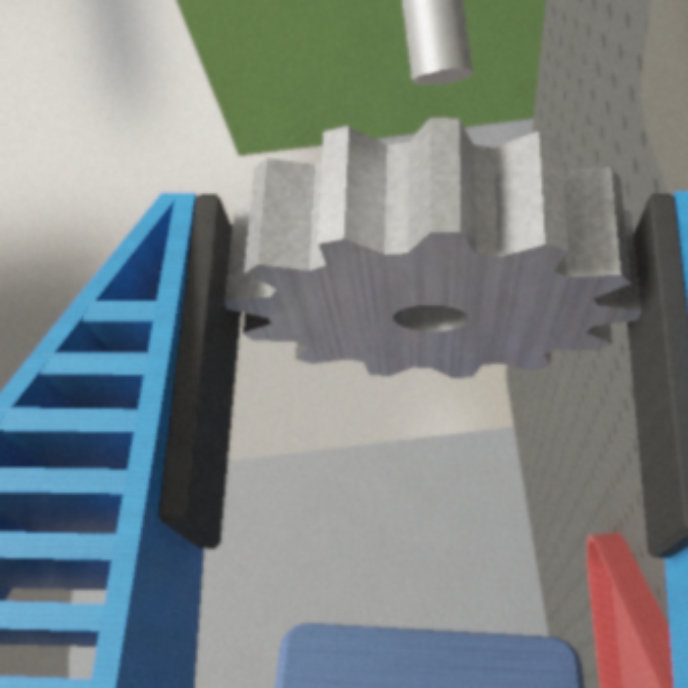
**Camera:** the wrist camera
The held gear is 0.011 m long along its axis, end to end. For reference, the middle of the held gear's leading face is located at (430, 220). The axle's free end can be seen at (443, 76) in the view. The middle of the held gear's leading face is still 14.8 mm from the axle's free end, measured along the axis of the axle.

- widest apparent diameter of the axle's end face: 61 px
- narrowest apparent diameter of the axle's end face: 14 px
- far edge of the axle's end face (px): (443, 83)
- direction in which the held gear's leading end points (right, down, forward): [0.03, -0.89, 0.45]
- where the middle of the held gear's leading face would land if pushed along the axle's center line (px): (412, 83)
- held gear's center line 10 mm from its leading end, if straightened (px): (443, 316)
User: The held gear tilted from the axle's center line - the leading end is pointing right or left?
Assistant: right
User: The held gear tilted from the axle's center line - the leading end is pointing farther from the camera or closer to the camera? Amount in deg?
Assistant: farther, 20°
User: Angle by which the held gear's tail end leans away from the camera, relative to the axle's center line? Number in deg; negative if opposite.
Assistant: -20
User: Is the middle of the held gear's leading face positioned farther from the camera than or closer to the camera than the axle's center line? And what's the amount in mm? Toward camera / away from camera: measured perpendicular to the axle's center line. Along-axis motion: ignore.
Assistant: farther, 1.0 mm
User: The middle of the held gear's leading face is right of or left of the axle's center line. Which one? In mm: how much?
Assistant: left, 3.2 mm
